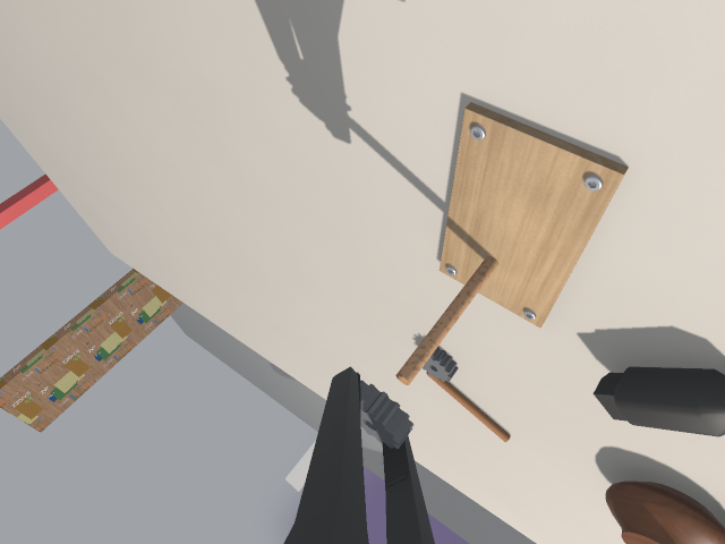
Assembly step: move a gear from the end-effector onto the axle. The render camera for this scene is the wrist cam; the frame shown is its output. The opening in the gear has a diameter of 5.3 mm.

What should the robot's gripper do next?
It's lined up and straight, so slide it straight on.
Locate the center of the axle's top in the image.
(402, 380)
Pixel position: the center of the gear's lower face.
(383, 404)
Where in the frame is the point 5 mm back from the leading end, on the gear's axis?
(373, 418)
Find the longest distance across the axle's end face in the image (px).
17
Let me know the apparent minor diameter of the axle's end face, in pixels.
5
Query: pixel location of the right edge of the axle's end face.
(409, 385)
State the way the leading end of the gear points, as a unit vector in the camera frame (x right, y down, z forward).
[0.61, -0.67, 0.43]
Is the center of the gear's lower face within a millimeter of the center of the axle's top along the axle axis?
No
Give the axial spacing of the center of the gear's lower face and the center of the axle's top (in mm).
10
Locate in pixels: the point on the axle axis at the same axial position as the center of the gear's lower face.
(383, 404)
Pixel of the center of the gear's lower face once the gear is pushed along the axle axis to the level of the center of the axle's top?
(402, 379)
